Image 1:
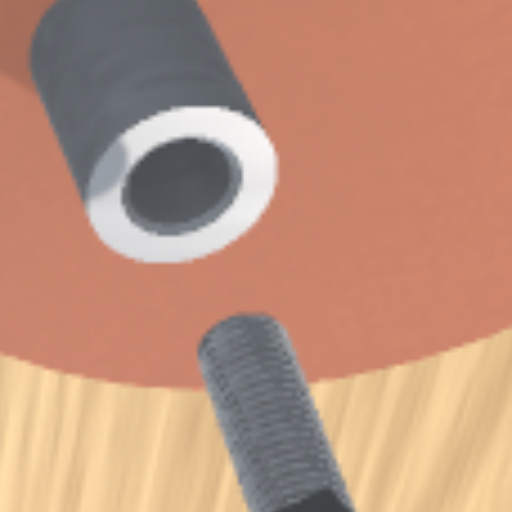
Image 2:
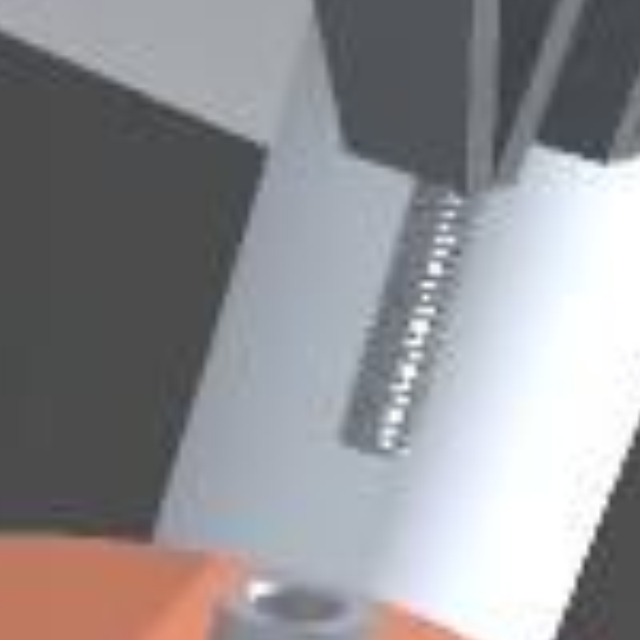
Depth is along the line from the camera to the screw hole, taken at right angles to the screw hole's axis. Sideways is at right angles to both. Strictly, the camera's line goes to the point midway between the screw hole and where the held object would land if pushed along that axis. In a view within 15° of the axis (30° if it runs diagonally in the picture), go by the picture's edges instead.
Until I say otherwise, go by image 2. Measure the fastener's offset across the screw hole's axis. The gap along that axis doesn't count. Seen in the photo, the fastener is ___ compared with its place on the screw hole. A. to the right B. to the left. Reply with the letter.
A
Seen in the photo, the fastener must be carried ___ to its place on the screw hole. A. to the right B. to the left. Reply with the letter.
B
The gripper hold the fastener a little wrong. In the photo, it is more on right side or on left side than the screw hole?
Right side
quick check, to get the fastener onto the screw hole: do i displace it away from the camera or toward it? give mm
toward the camera, 1 mm
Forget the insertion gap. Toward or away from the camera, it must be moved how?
Toward the camera
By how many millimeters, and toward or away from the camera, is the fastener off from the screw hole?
1 mm away from the camera.
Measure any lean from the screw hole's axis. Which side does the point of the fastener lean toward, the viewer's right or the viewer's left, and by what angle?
The viewer's left, 3.5°
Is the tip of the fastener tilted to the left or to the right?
The tip is tilted to the left.
